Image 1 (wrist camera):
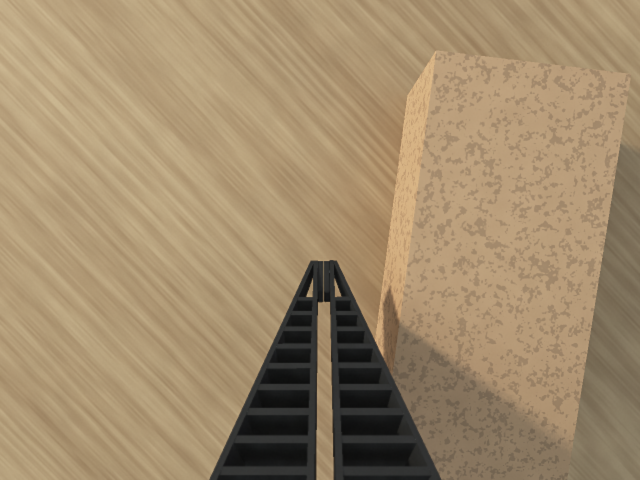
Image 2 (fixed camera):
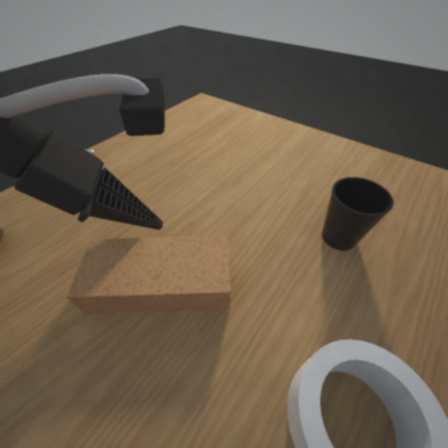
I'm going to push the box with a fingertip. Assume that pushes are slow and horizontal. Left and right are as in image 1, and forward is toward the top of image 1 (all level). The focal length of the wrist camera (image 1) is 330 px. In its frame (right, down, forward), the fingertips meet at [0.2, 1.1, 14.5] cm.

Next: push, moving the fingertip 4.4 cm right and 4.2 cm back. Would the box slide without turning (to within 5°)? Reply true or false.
false
